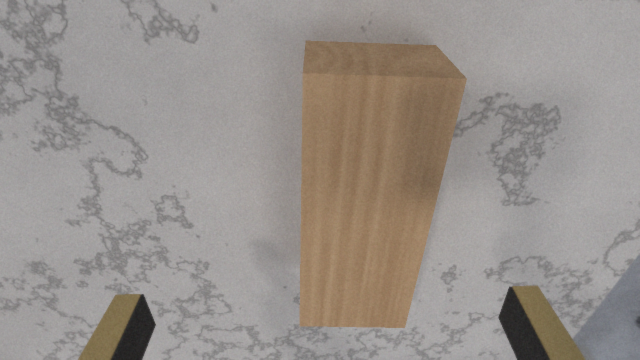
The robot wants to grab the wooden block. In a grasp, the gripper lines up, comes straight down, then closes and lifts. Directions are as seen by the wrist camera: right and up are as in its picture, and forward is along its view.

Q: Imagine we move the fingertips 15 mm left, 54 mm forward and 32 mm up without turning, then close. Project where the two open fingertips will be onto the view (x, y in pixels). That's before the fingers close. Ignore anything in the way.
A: [168, 193] and [407, 188]

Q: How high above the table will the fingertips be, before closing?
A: 11 mm

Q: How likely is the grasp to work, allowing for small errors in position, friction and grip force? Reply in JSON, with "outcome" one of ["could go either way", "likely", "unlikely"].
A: {"outcome": "unlikely"}

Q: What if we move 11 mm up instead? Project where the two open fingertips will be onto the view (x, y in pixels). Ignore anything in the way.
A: [150, 273] and [503, 265]

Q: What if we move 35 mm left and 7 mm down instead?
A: [27, 333] and [380, 326]

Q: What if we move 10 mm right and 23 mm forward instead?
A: [208, 288] and [502, 282]

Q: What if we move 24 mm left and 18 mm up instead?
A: [67, 248] and [420, 240]
